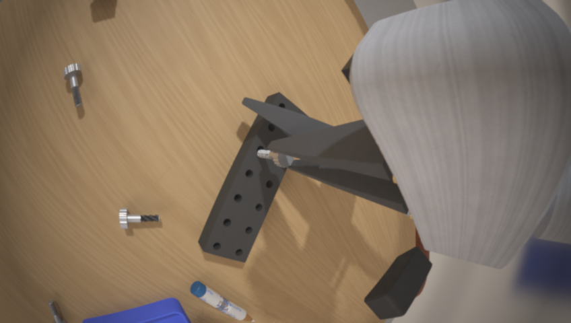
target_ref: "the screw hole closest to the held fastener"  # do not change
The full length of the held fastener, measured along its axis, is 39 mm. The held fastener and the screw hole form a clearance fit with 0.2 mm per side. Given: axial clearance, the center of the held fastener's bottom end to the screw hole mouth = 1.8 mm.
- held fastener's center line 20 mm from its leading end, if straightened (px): [270, 154]
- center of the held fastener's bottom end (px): [260, 153]
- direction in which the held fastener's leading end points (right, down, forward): [-0.67, -0.12, 0.73]
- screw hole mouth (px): [260, 149]
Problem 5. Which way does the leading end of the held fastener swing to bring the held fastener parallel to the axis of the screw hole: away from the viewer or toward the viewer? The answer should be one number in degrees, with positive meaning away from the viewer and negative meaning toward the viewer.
6
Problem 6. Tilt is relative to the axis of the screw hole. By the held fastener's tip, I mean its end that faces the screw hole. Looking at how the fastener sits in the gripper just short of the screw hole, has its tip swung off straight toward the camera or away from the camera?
Its tip has swung 6° toward the camera.
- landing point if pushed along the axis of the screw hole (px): [259, 153]
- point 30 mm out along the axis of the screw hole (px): [276, 150]
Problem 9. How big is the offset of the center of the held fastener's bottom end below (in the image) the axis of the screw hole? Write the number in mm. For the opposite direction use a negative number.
3.7
